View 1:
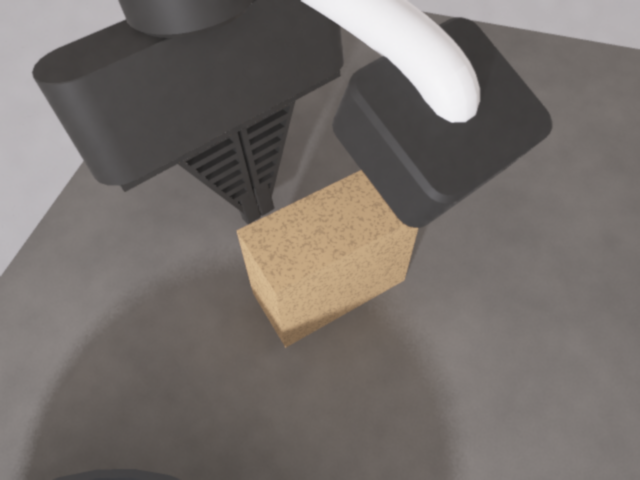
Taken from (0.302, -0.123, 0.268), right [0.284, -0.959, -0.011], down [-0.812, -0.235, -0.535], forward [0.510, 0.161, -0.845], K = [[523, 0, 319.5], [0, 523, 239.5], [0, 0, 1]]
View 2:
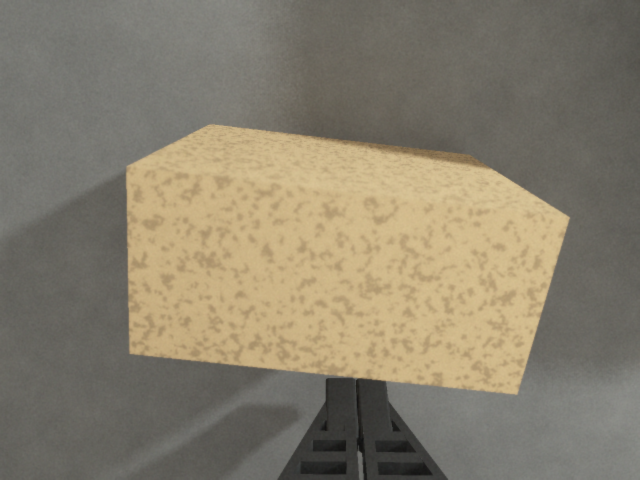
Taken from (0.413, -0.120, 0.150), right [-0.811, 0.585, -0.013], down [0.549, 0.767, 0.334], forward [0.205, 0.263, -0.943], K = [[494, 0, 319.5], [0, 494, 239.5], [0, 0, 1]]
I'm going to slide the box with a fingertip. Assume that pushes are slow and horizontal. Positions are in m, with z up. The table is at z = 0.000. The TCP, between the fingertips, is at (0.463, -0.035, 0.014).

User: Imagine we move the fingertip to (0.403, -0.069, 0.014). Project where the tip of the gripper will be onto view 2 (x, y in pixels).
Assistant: (462, 196)

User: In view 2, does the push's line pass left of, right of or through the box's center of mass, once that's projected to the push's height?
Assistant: Right of it

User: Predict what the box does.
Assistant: It slides, and turns counterclockwise by about 35° (seen from above).
